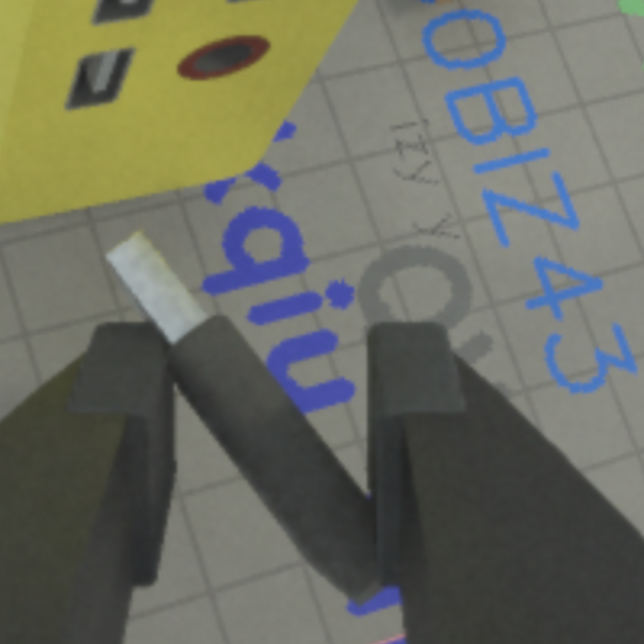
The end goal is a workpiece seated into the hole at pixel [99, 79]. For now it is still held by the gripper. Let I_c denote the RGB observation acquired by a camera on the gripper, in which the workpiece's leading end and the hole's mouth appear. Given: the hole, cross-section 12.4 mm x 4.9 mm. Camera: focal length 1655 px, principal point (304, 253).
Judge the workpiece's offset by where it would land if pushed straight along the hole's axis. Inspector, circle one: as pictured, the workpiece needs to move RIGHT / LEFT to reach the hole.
Right
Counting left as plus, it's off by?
2 mm
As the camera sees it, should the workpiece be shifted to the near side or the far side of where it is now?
the near side
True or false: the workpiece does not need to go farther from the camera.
True
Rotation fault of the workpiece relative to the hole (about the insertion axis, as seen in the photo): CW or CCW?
CCW
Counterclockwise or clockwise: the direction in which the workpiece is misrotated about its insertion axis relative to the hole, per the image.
counterclockwise
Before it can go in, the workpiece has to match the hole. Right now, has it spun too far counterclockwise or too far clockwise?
counterclockwise
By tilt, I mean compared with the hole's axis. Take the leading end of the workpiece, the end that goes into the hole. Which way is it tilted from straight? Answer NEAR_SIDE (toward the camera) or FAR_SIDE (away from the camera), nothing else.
FAR_SIDE
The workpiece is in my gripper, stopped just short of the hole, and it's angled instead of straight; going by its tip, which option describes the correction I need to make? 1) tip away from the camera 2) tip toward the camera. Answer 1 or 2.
2
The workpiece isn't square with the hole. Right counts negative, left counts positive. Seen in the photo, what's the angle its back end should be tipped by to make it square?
19.8°
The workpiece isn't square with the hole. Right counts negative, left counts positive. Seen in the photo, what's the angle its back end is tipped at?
-19.8°
